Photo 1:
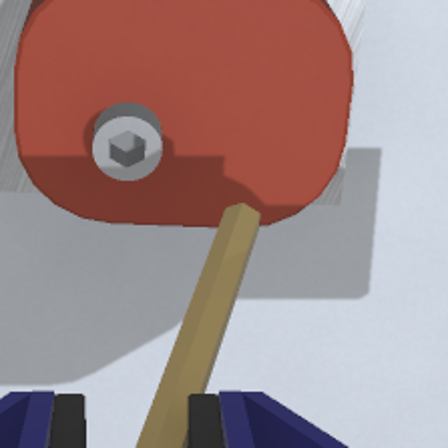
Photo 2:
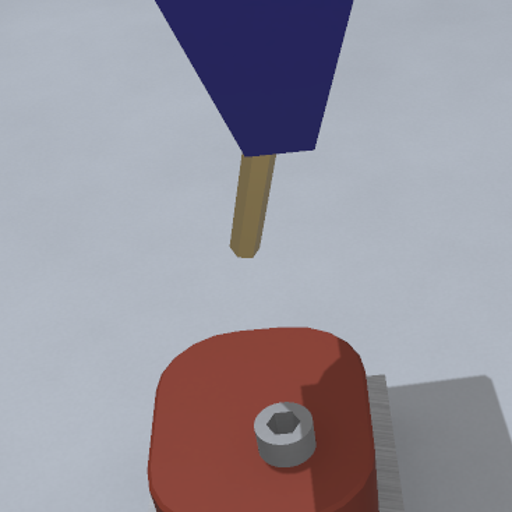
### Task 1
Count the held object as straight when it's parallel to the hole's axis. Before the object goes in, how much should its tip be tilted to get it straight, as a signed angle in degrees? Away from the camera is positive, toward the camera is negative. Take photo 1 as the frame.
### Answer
+12°
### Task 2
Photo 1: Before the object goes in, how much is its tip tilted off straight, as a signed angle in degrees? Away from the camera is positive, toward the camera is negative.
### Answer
-12°
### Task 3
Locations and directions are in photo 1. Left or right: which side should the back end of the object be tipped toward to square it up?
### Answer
Right
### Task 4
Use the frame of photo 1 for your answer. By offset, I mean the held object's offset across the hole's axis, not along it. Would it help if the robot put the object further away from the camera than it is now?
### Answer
Yes
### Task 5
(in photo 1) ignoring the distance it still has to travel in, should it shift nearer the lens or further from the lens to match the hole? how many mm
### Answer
further from the lens, 0.7 mm
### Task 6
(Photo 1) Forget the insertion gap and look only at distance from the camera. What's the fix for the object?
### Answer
Move it away from the camera.
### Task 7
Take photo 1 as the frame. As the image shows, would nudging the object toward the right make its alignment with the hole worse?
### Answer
Yes
